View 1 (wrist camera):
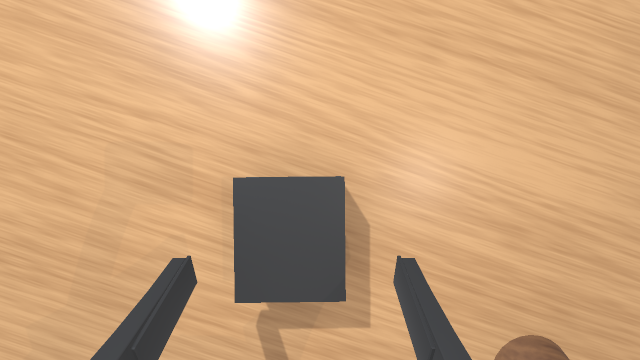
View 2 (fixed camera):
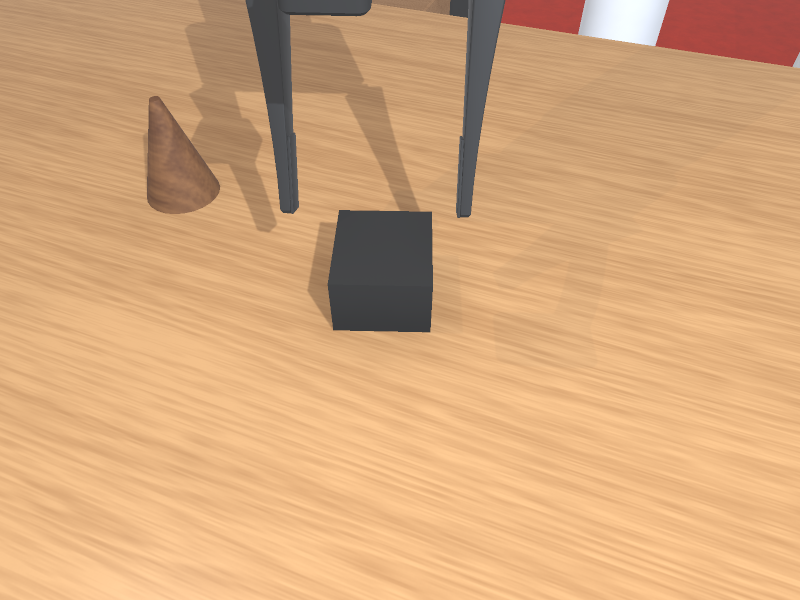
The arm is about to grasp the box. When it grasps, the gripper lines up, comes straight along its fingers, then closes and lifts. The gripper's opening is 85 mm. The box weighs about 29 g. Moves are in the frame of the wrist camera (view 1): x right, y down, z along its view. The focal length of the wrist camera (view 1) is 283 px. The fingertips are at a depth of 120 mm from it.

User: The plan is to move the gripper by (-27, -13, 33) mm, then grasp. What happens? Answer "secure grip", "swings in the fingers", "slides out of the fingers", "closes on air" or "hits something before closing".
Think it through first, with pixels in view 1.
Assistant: Open fingertips: (172, 224) and (329, 224)
Their height above the table: 17 mm
Way in: a finger hits the box at (332, 264).
Answer: hits something before closing

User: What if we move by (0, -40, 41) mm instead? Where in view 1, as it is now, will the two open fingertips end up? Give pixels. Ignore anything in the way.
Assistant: (226, 176) and (376, 176)

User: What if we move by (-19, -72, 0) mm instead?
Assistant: (148, 98) and (349, 99)
